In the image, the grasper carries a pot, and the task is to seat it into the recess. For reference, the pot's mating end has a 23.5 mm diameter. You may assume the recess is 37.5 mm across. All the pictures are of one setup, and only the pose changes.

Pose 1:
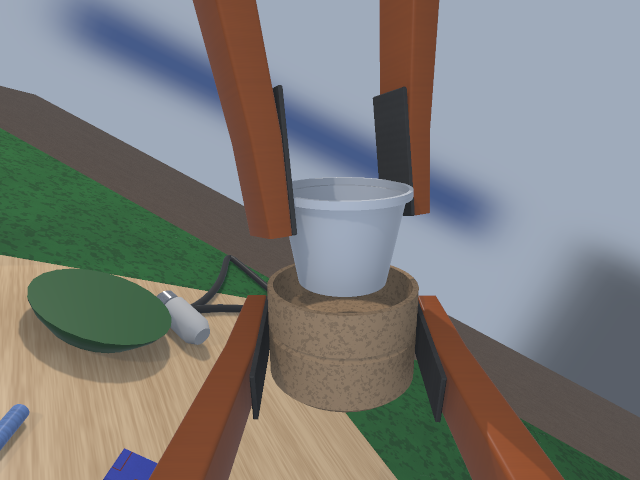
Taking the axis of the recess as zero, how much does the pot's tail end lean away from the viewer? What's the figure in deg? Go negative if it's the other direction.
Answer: 0

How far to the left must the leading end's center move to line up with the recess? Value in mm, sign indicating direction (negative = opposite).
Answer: 0
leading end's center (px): (342, 279)
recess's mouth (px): (341, 282)
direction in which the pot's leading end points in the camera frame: [0.01, 0.96, 0.28]

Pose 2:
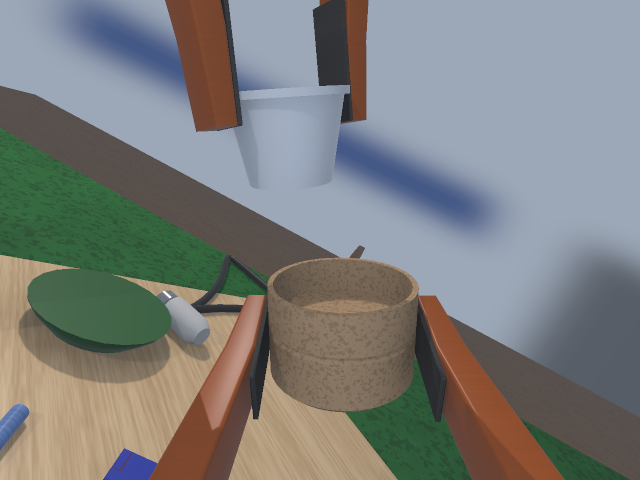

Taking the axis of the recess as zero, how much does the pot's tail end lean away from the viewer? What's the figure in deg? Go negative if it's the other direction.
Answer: -1

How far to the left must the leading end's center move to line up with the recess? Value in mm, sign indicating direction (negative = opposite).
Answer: -14
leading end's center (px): (291, 181)
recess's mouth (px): (341, 282)
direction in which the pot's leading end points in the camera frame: [0.06, 0.95, 0.30]

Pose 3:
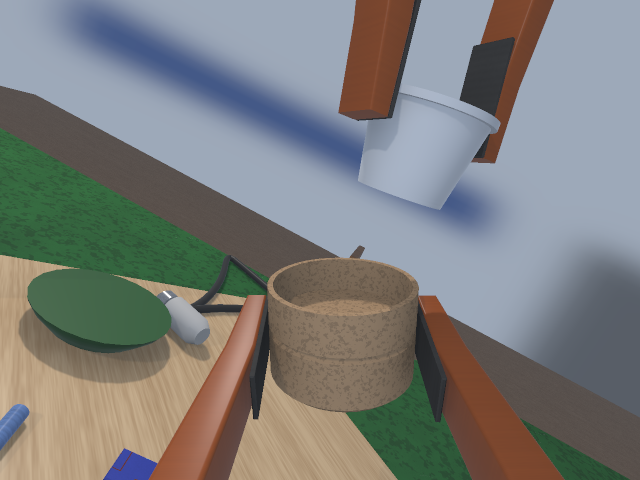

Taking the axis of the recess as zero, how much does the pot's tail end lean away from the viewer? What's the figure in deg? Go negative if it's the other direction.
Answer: 7

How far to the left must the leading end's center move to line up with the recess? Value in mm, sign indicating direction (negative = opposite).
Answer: 15
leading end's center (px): (398, 194)
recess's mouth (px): (341, 282)
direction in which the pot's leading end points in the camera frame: [-0.32, 0.93, 0.20]

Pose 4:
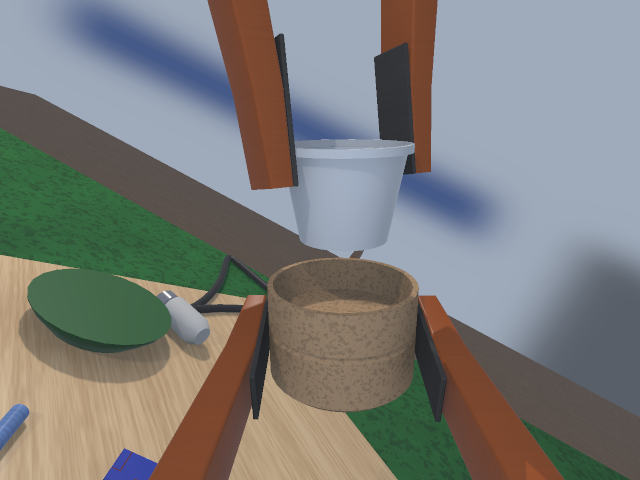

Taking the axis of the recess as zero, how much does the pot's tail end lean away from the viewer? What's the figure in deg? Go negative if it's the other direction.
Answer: 0

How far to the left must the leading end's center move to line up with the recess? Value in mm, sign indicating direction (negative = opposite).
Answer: 0
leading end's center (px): (343, 237)
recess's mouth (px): (341, 282)
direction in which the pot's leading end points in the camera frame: [0.01, 0.96, 0.28]

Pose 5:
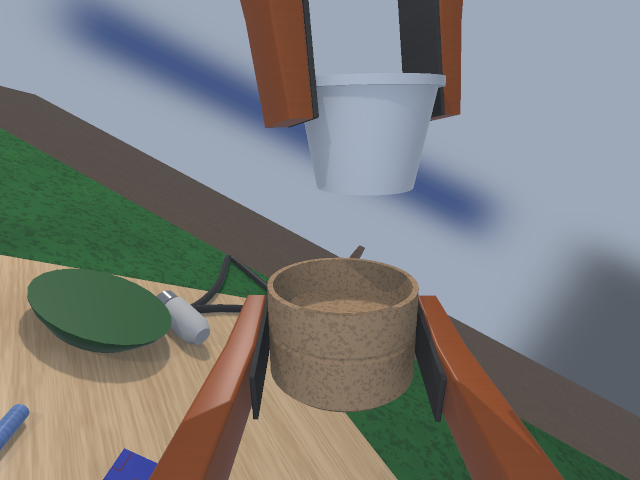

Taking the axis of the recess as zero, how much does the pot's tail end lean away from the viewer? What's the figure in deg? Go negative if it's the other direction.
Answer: 0

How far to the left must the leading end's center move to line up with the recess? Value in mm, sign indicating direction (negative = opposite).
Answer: 5
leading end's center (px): (364, 186)
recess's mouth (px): (341, 282)
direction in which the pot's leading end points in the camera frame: [0.01, 0.96, 0.28]
